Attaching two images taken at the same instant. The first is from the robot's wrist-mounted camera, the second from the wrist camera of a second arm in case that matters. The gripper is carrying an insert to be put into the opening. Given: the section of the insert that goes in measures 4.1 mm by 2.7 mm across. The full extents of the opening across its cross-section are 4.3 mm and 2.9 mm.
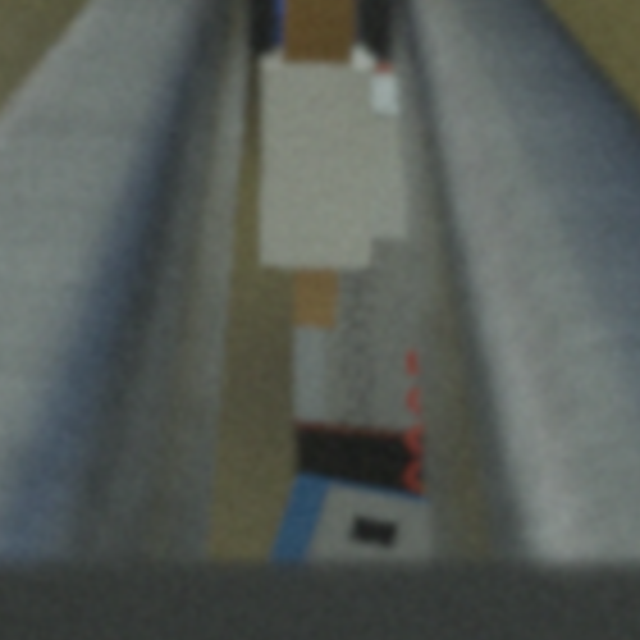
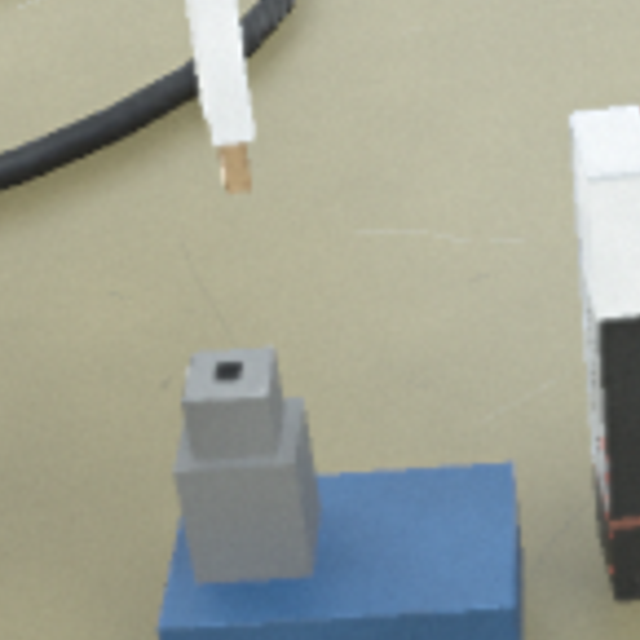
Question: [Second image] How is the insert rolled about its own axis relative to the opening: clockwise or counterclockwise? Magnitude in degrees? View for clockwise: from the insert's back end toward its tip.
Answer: Hard to tell from this view: probably between 9° clockwise and 19° counterclockwise. I'd look again from closer, or from another side.
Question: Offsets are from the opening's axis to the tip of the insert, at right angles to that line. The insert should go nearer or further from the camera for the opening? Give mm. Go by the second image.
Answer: Nearer, 6 mm.
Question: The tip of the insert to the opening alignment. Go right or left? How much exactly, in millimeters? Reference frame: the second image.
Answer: Left, 5 mm
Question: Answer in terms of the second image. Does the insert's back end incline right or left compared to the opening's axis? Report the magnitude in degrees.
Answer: Right, 1°
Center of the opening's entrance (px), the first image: (373, 531)
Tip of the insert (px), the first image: (315, 319)
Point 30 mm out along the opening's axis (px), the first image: (377, 238)
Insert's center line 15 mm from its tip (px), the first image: (316, 171)
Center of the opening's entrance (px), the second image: (228, 371)
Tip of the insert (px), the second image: (237, 185)
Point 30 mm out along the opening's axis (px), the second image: (179, 104)
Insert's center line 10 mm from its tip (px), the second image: (224, 93)
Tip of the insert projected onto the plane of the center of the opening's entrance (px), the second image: (264, 340)
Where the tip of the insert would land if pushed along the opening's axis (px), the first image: (314, 489)
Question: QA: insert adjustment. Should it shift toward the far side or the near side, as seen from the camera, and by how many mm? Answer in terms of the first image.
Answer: Near side, 5 mm
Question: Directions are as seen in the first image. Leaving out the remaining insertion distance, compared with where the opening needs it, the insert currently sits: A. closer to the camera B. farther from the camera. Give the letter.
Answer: B
